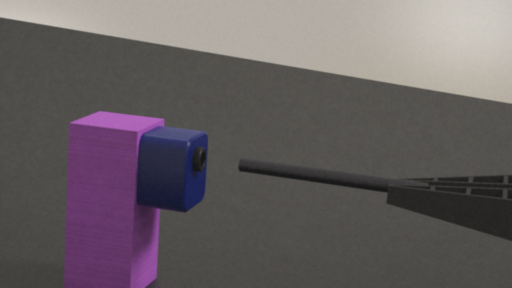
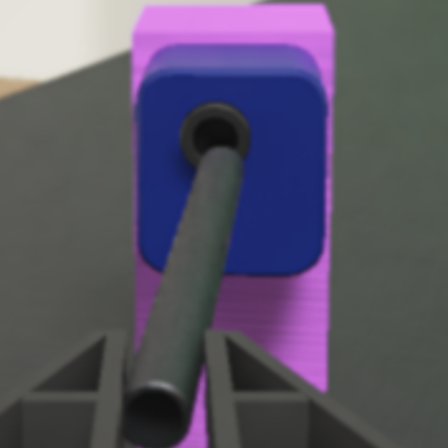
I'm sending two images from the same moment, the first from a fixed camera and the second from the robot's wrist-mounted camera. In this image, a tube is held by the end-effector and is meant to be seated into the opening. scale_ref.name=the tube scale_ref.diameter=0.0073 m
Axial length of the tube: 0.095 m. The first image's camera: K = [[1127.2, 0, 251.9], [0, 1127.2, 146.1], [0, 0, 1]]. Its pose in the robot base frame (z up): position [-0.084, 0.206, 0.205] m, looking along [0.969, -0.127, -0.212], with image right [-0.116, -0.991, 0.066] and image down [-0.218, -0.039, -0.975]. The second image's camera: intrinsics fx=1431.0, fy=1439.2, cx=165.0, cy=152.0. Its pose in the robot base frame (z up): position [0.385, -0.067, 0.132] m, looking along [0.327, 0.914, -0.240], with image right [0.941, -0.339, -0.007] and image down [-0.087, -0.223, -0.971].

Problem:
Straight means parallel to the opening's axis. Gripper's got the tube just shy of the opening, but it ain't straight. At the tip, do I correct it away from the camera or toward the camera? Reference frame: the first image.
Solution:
Toward

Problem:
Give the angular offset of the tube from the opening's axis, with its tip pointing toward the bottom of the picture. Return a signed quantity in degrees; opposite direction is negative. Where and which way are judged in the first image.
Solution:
-1

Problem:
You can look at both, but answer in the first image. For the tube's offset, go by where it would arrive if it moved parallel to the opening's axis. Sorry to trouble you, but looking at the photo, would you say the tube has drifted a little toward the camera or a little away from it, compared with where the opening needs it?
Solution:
away

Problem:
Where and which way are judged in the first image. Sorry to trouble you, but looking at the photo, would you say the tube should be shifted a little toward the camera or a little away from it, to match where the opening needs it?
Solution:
toward
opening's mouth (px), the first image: (202, 159)
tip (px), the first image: (240, 164)
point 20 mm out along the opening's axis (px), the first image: (240, 164)
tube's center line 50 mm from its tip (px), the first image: (336, 177)
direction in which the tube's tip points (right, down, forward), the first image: [-0.94, -0.13, 0.31]
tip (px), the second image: (221, 169)
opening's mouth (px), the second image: (215, 140)
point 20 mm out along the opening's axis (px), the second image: (212, 169)
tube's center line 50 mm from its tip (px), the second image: (194, 268)
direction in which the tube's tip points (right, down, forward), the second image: [0.11, -0.24, 0.97]
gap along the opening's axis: 20 mm
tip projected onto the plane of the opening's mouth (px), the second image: (223, 140)
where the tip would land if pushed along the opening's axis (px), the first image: (203, 159)

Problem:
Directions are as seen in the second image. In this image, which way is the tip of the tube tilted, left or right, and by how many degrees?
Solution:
Right, 3 degrees

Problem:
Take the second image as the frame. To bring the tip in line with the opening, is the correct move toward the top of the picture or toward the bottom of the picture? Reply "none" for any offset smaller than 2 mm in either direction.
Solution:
none
